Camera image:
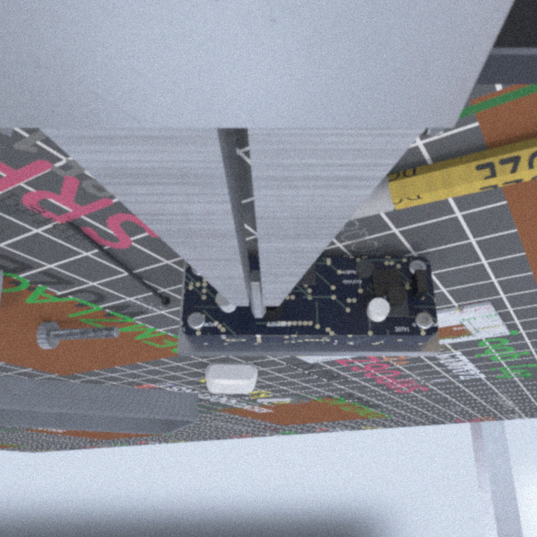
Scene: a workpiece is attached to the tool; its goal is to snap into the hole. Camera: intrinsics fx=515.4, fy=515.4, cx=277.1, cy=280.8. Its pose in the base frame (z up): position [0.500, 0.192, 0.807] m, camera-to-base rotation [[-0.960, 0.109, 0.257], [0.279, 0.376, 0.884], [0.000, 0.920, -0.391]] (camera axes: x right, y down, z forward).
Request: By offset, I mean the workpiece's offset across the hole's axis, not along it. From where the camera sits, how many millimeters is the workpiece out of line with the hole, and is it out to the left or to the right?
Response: 4 mm, to the left
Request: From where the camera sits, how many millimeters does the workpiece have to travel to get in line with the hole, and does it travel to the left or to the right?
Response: 4 mm, to the right
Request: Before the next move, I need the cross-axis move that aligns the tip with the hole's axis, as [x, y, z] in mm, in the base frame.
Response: [-4.0, 1.2, -3.6]
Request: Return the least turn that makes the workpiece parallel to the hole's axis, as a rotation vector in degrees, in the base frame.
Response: [0, 0, 0]
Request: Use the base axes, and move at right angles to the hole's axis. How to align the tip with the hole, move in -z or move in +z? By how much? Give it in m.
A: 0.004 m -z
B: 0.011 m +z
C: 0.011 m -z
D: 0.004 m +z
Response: A
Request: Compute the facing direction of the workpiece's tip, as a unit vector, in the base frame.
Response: [0.28, 0.96, 0.00]
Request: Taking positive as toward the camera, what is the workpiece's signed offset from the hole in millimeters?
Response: +3 mm
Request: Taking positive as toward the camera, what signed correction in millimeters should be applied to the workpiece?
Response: -3 mm
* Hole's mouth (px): (271, 304)
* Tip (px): (258, 312)
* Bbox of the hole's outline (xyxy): [264, 298, 278, 310]
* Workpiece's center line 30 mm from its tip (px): (255, 277)
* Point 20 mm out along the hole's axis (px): (270, 282)
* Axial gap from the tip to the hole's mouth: 0.002 m
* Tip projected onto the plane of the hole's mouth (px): (259, 314)
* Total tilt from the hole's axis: 0 deg
